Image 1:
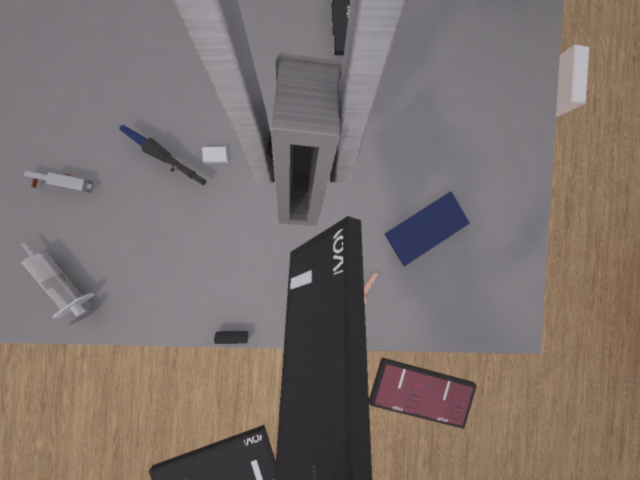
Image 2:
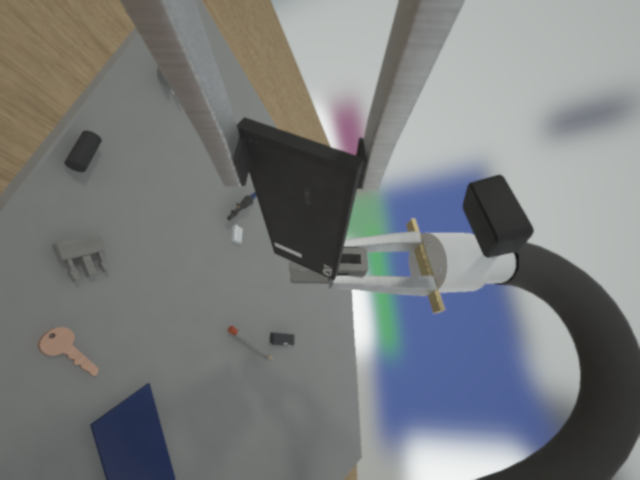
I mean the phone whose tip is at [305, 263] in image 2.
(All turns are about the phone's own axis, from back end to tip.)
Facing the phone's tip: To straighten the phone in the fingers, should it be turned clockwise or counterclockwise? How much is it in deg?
Clockwise, 25 deg

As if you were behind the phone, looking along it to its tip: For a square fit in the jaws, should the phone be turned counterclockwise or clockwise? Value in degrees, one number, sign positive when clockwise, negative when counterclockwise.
-25
